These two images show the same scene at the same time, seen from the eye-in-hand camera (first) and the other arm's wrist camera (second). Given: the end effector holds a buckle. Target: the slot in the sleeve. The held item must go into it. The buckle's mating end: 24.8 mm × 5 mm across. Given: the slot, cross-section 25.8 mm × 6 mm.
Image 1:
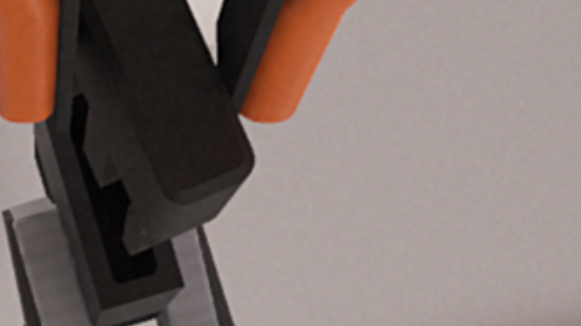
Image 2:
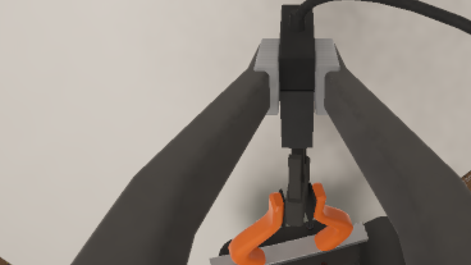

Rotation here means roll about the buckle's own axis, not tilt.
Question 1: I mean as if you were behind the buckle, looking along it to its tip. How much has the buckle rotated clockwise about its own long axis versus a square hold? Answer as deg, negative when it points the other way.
-24

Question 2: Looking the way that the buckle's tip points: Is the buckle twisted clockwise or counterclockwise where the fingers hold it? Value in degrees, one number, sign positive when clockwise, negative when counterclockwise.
-24

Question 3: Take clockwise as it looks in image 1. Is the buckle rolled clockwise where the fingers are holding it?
No

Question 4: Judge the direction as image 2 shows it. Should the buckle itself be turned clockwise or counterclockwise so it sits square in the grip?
Counterclockwise
